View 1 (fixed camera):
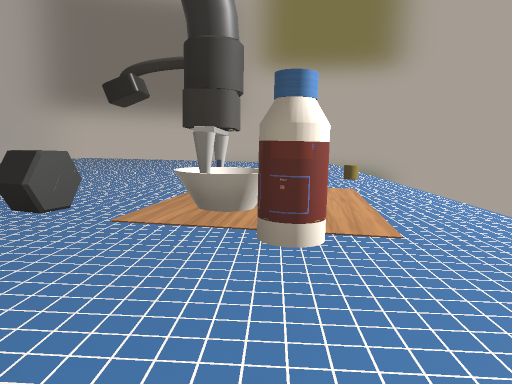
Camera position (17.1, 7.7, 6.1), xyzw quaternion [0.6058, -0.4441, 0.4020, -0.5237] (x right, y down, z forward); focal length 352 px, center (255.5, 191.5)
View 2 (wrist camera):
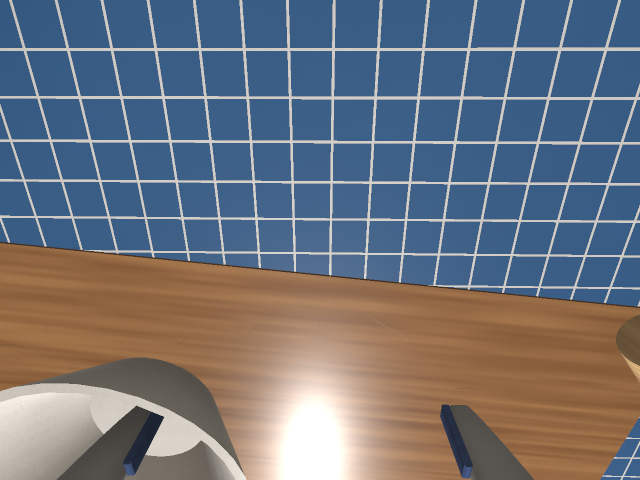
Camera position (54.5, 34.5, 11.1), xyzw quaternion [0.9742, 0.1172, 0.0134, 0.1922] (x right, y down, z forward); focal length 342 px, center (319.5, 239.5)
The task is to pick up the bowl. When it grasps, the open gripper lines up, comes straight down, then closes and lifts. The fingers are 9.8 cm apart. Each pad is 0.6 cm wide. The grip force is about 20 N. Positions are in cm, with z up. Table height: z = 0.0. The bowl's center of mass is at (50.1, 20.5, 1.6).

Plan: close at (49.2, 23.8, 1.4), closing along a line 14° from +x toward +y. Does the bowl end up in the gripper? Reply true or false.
false
